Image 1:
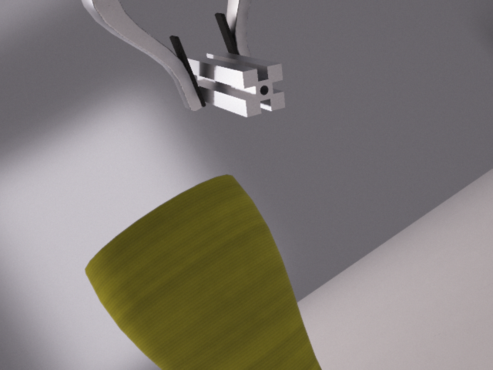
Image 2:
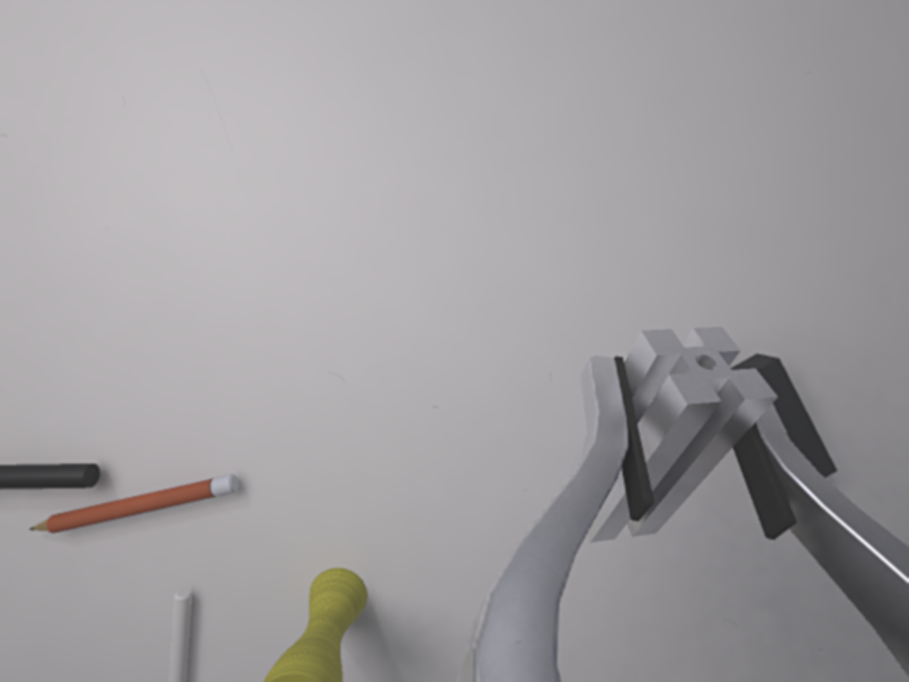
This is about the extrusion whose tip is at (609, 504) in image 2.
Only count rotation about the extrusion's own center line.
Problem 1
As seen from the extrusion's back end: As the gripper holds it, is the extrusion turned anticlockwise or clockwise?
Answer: Anticlockwise

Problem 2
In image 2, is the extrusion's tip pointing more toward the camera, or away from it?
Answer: Away

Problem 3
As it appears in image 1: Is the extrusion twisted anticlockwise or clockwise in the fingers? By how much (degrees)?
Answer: Clockwise, 15°
